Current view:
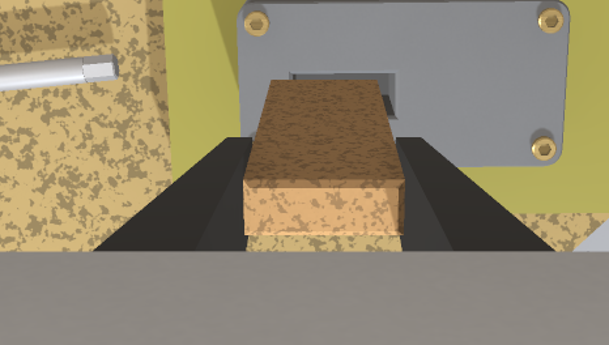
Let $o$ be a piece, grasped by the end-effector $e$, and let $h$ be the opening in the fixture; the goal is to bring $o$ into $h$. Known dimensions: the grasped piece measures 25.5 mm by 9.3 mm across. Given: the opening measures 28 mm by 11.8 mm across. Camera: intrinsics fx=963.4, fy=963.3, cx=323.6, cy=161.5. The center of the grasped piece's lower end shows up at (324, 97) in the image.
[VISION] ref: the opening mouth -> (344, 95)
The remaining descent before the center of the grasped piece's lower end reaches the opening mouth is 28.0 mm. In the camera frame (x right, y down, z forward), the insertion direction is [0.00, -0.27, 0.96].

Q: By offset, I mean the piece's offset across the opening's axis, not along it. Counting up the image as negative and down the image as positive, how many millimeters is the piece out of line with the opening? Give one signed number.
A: -5.3 mm
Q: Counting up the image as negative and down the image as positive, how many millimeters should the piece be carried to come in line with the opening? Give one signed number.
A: +5.3 mm
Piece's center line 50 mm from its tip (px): (324, 151)
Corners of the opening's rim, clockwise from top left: (292, 74), (395, 73), (395, 116), (293, 117)
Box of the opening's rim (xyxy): [292, 73, 395, 117]
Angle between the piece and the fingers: 0°
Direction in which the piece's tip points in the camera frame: [0.00, -0.27, 0.96]
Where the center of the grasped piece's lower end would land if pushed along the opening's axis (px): (324, 76)
